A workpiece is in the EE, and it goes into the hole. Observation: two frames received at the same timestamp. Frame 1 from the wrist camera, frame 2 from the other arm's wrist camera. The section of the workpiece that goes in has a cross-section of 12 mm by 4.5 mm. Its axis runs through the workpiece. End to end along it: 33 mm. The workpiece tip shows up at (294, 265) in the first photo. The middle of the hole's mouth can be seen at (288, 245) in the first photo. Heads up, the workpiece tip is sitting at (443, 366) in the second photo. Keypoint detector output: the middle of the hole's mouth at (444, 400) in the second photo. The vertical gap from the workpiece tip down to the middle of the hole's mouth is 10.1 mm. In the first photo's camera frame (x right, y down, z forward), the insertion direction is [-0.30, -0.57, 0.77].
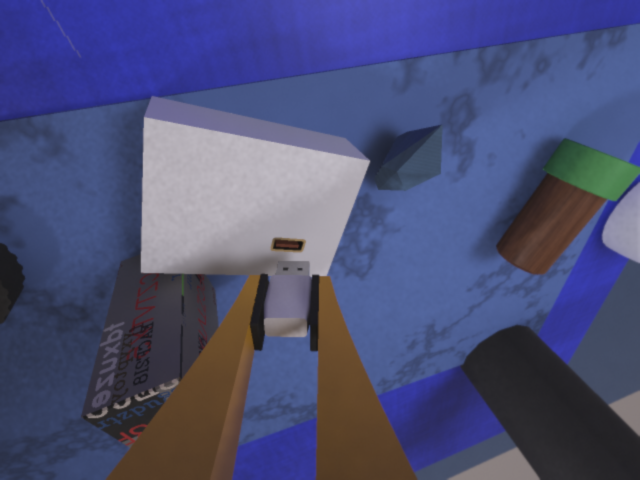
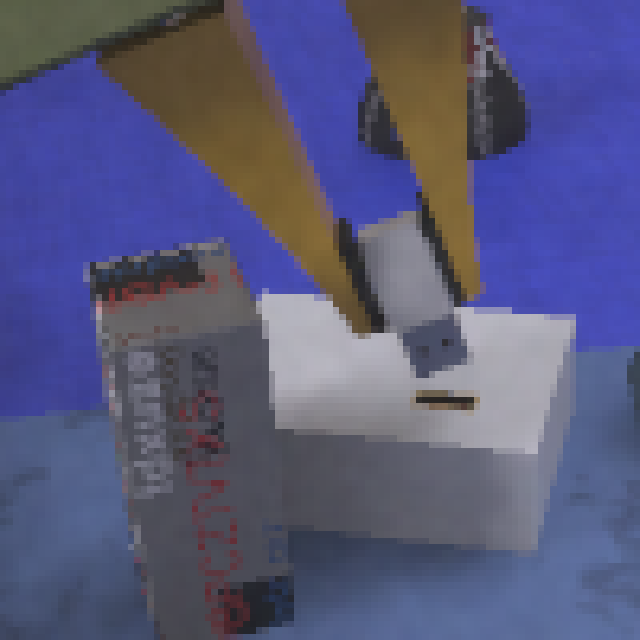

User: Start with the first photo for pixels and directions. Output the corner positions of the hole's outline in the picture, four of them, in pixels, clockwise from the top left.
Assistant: (275, 239), (303, 241), (301, 250), (272, 249)
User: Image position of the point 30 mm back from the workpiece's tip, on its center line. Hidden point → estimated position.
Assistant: (286, 320)
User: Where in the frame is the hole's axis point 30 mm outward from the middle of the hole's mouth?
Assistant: (308, 296)
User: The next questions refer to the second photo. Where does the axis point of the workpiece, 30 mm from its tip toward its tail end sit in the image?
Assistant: (392, 239)
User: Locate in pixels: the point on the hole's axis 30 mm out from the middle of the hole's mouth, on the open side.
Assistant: (441, 275)
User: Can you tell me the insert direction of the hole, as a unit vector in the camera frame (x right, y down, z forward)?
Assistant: [0.02, 0.75, 0.66]
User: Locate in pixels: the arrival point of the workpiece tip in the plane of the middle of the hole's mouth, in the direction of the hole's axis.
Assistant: (444, 407)
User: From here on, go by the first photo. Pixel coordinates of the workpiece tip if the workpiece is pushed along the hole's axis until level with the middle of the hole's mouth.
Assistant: (288, 250)
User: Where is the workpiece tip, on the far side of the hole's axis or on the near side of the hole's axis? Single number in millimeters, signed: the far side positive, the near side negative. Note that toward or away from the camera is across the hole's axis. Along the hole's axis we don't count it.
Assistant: 2.4
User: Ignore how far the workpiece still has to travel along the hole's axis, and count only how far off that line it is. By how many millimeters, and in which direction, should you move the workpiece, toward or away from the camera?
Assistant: 2.4 mm toward the camera
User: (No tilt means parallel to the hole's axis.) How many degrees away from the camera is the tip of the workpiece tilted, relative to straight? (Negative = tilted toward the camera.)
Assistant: 11°
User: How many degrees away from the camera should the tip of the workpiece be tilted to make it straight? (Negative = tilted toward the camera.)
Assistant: -11°
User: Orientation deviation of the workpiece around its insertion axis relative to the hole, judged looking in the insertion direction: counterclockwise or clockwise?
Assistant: counterclockwise
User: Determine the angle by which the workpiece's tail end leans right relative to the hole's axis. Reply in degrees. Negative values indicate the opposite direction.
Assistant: -16
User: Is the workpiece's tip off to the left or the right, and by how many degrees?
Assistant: The right, 16°
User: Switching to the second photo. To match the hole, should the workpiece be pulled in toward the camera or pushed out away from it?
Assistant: Pushed out
